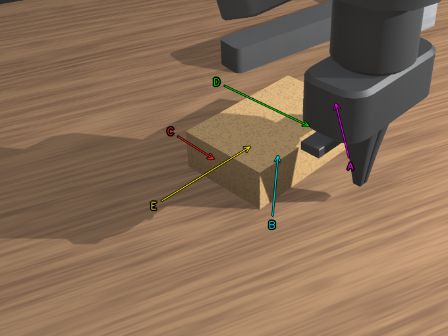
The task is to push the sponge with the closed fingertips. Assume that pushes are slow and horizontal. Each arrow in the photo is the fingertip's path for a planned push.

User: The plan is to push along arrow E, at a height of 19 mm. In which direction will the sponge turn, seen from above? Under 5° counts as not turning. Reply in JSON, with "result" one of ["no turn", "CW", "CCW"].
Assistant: {"result": "no turn"}
